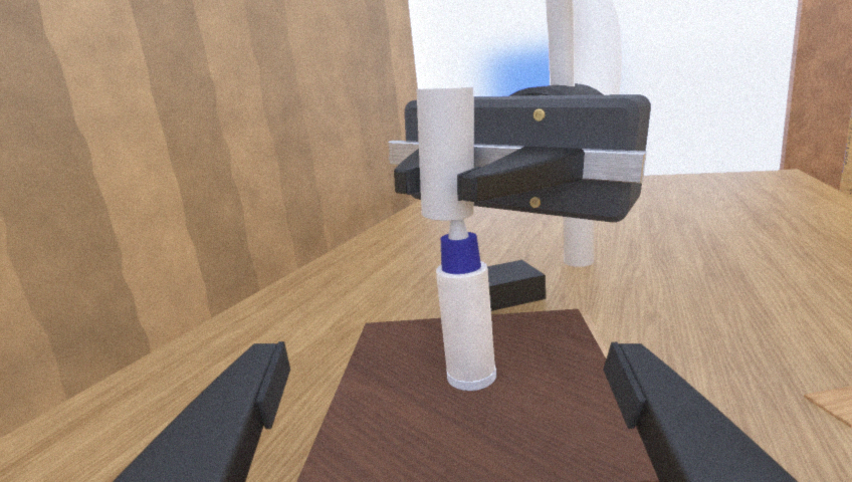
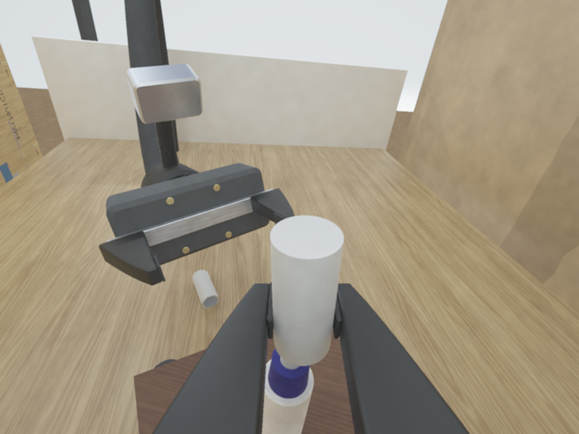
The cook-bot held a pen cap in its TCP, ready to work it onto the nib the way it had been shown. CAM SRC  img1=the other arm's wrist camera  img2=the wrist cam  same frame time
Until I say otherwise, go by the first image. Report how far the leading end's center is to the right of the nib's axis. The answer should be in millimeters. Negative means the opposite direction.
-3.4

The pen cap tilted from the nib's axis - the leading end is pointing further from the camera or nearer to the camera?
further

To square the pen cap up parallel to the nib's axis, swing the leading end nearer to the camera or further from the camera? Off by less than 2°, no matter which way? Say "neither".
nearer

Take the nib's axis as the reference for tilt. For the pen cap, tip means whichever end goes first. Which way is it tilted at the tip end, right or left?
left

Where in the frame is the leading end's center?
(447,213)

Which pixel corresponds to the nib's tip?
(456,216)

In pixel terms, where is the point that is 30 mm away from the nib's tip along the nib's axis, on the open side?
(449,136)

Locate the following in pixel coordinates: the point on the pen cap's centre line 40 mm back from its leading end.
(445,105)

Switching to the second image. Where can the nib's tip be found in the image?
(293,345)

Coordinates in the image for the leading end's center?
(302,339)

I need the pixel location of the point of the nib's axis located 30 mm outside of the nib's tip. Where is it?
(303,284)

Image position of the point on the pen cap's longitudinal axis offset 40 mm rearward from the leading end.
(306,252)

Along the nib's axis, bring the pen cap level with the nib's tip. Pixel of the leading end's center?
(301,341)

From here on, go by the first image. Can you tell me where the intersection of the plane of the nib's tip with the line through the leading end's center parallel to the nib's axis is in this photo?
(447,216)

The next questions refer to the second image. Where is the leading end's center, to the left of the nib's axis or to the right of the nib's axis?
right

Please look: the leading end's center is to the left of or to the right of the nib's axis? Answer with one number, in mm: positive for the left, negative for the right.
-2.7
